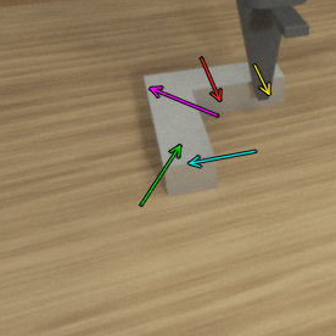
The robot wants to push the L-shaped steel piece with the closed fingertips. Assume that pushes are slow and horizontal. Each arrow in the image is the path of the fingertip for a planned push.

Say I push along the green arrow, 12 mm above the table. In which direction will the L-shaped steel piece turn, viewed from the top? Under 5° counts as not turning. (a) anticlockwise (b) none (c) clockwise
a
